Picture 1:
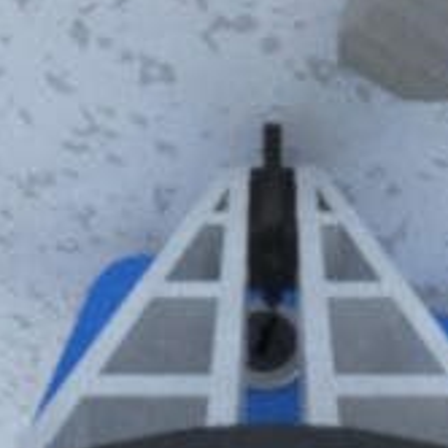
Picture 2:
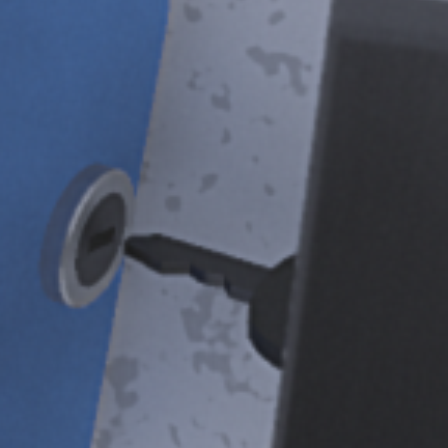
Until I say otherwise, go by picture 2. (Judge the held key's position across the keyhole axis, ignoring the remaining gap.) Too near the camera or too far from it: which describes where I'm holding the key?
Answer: Too far from it.

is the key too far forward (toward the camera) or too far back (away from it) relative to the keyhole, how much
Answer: too far back, 4 mm

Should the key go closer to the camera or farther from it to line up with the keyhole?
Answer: Closer

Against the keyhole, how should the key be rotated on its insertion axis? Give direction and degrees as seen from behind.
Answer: Clockwise 13°

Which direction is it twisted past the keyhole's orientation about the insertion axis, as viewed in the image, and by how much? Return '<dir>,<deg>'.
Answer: counterclockwise,13

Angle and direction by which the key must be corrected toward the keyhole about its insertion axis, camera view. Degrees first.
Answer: 13° clockwise
